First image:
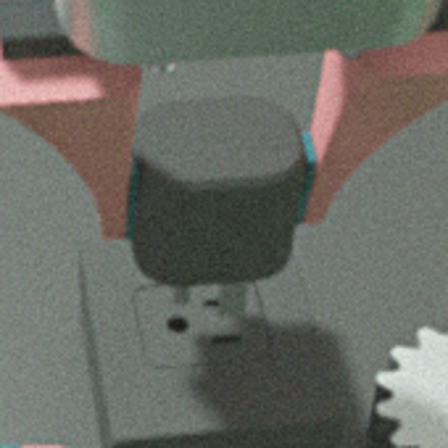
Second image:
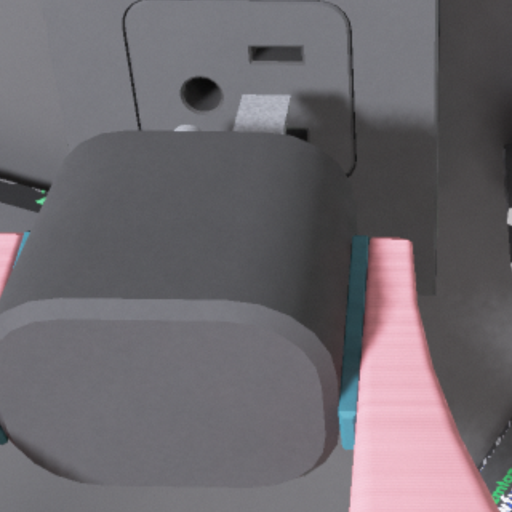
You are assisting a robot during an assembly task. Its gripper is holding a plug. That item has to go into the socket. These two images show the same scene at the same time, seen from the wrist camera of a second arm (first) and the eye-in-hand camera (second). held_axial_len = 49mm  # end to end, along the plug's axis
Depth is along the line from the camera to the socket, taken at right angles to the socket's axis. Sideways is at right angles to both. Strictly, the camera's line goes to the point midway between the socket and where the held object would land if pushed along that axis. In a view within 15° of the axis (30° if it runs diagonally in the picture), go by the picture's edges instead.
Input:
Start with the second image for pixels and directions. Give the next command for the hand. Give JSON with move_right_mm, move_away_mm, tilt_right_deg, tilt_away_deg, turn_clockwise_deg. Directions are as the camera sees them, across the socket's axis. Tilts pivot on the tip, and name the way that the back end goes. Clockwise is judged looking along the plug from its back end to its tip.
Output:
{"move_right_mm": -0.5, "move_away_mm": -1.3, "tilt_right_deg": -2, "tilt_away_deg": -4, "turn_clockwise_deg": 0}
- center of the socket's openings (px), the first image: (202, 322)
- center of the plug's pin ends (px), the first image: (205, 296)
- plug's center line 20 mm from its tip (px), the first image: (210, 236)
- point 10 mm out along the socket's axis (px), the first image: (204, 291)
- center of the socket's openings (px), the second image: (243, 96)
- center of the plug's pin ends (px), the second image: (233, 138)
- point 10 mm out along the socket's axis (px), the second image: (232, 130)
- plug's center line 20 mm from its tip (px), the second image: (209, 230)
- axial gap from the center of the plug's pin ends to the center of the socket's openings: 10 mm
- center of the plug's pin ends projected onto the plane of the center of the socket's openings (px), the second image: (244, 104)
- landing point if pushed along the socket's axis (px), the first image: (203, 326)
